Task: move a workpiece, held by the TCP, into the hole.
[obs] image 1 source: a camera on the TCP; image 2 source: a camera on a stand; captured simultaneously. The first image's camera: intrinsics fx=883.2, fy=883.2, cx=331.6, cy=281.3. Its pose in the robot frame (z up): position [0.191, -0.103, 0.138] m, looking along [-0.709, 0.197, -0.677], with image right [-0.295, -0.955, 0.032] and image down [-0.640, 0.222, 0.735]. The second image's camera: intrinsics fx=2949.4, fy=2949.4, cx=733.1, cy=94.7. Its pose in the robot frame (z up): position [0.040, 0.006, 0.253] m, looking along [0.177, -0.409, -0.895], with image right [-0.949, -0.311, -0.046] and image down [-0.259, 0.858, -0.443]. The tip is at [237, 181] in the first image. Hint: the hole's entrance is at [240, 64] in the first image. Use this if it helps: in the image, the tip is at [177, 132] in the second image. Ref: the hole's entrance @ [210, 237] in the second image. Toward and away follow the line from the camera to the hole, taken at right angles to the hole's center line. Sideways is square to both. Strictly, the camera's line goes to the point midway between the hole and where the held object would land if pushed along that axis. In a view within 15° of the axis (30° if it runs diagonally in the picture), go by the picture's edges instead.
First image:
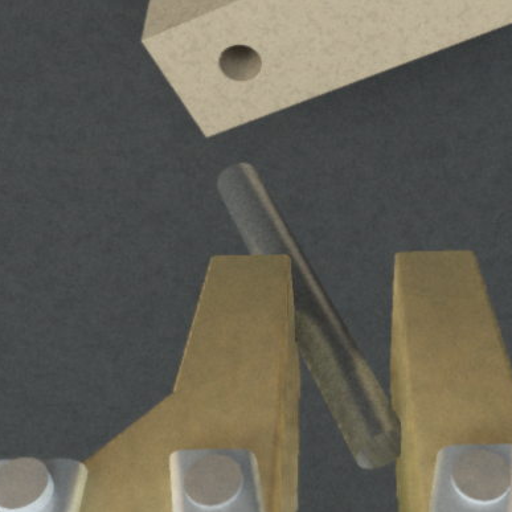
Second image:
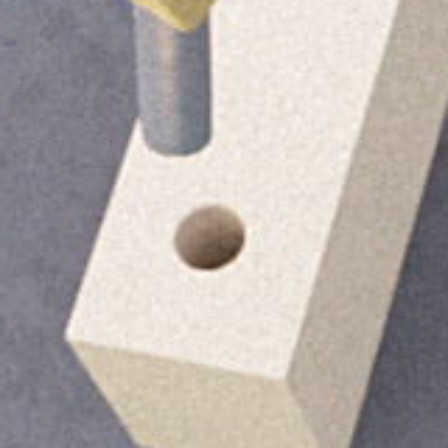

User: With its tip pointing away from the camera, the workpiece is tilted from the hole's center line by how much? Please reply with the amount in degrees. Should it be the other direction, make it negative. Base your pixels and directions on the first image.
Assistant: 6
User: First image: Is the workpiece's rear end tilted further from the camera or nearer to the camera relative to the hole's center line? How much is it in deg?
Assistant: Nearer, 6°
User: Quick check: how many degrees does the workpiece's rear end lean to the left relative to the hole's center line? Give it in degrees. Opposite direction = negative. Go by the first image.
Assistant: -20
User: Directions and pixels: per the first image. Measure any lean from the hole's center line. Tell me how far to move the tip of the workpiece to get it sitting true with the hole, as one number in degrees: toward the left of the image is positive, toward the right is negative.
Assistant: -20°
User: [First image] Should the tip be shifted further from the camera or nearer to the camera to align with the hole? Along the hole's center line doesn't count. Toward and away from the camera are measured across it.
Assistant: Nearer
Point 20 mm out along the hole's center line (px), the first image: [234, 150]
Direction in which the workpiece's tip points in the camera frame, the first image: [-0.38, -0.64, 0.67]
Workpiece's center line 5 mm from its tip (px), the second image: [176, 86]
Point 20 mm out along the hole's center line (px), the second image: [157, 134]
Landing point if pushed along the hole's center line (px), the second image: [236, 250]
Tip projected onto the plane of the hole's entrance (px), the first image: [244, 79]
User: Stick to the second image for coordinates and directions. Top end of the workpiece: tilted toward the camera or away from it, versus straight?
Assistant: Away
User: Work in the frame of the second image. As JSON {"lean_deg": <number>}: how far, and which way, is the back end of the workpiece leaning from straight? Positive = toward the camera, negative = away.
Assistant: {"lean_deg": -13}
